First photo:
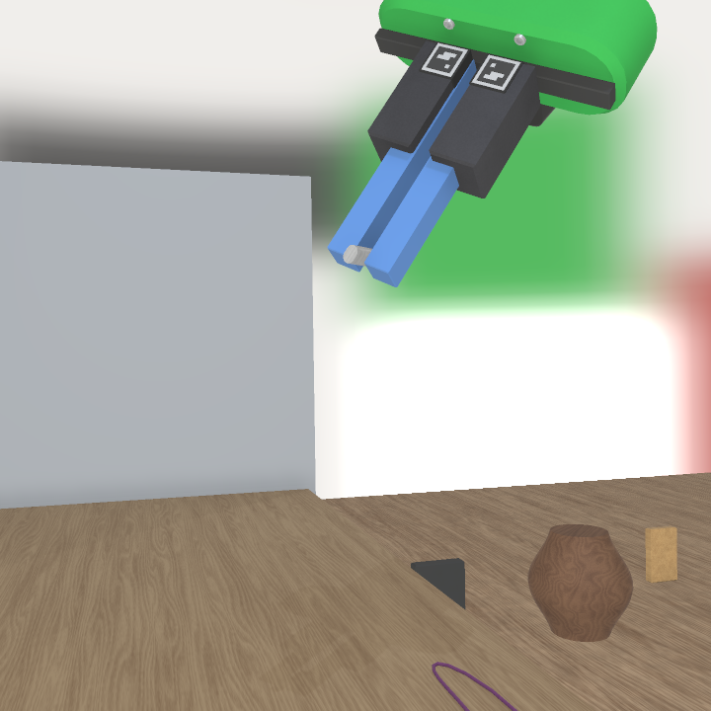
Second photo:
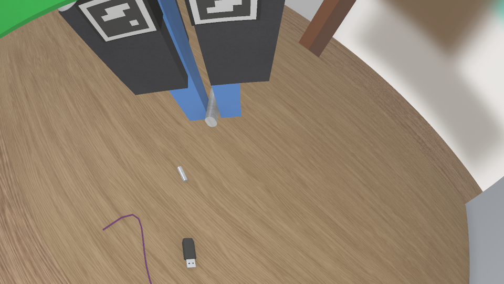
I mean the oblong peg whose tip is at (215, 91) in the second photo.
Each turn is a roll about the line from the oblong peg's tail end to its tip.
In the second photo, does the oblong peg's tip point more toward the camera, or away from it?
Away
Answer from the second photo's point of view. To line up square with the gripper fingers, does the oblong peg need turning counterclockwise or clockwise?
Clockwise
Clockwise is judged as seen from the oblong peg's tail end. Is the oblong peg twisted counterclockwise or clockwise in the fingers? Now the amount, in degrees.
18 deg counterclockwise
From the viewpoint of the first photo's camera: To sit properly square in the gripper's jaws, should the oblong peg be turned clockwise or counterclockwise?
Counterclockwise
